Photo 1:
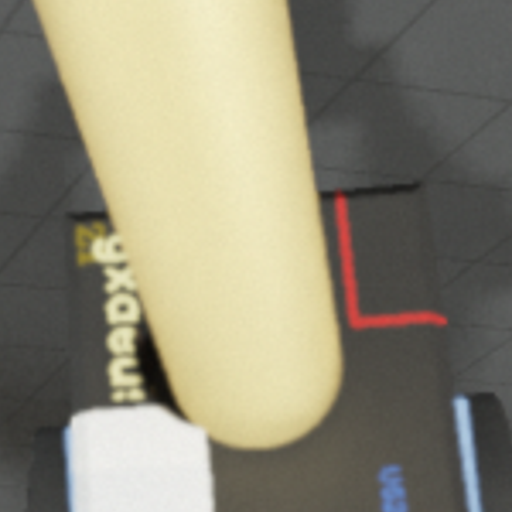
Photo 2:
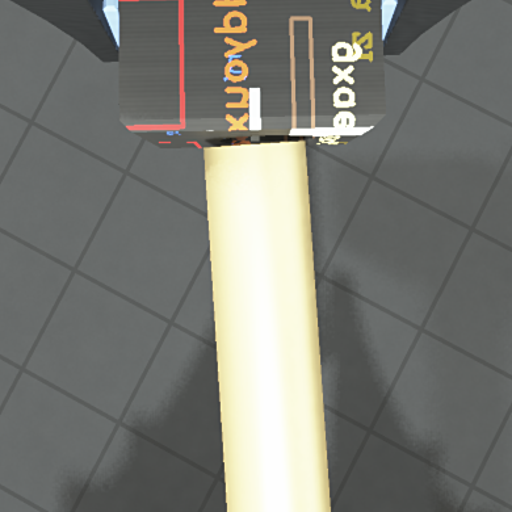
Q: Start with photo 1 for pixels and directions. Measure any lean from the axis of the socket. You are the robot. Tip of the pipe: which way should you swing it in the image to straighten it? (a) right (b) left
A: b

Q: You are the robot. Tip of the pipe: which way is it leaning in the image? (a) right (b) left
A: a

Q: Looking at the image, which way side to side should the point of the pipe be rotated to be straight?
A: Left

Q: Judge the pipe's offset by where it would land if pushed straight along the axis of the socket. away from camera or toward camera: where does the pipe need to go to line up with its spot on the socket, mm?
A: away from camera, 3.2 mm

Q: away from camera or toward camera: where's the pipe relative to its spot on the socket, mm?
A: toward camera, 3.2 mm

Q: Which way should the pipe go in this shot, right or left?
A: It should go left.

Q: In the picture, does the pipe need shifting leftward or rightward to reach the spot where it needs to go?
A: It needs shifting leftward.

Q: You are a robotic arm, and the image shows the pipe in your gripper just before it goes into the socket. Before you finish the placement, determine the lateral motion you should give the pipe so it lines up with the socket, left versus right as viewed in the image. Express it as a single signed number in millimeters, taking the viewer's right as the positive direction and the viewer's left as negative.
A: -2.8 mm

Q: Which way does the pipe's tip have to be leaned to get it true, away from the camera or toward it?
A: Away
